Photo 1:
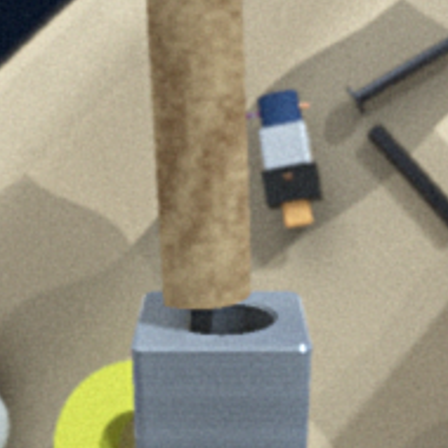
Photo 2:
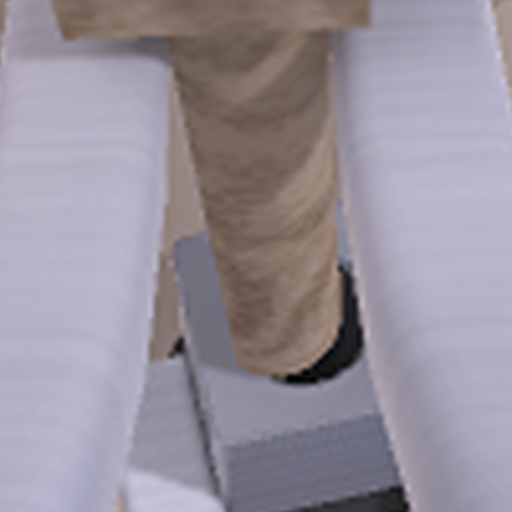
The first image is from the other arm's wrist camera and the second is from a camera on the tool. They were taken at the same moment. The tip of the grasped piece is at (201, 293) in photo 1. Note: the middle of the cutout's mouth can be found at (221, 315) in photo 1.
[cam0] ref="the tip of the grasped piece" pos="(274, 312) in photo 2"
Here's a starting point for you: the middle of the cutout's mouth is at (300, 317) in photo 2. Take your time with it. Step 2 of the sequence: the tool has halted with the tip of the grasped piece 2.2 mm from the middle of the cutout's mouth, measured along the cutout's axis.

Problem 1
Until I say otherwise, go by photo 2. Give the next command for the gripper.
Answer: Swing the grasped piece's tail end 2 deg right, pivoting on its tip. Roll it 11 deg counterclockwise, as seen from its tail end. Move the grasped piece 1.8 mm right. Then slide it straight in.
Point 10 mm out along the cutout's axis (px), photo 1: (221, 209)
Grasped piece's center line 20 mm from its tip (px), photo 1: (191, 73)
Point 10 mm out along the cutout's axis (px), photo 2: (301, 271)
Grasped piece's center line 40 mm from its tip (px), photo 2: (240, 83)
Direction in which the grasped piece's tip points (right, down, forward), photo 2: [0.04, 0.45, 0.89]
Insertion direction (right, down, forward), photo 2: [0.01, 0.45, 0.89]
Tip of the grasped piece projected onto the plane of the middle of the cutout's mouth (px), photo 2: (274, 321)
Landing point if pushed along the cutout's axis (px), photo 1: (201, 315)
